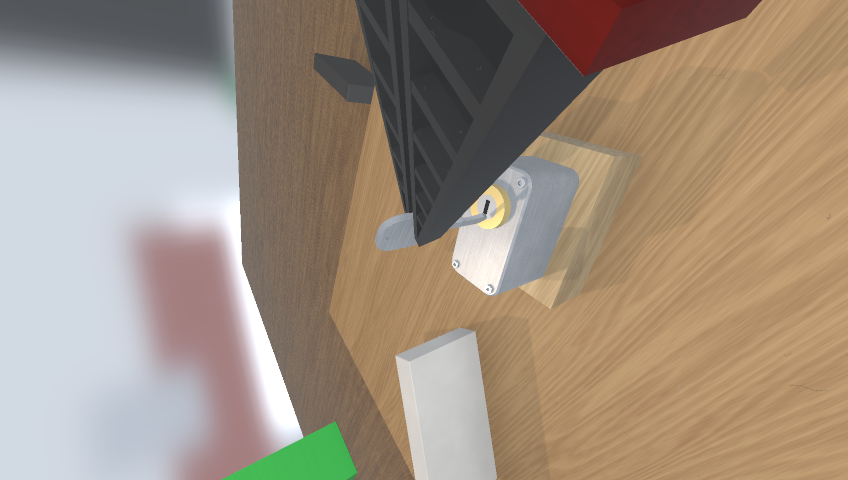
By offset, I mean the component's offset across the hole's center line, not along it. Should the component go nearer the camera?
No
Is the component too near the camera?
Yes
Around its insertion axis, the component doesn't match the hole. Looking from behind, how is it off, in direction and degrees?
Clockwise by 31.7°
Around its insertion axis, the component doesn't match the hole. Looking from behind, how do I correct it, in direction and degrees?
Counter-clockwise by 31.7°
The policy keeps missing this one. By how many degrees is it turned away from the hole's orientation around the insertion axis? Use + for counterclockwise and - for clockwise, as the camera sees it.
-31.7°
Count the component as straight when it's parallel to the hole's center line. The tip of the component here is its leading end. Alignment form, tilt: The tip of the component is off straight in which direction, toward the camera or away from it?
The tip is off straight by 12.5° toward the camera.
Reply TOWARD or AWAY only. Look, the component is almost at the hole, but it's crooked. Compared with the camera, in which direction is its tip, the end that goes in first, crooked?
TOWARD
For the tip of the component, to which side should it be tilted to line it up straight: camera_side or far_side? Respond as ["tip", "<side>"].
["tip", "far_side"]
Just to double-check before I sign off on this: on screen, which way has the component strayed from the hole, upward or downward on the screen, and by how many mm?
Downward, 5 mm
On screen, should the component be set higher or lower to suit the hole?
higher
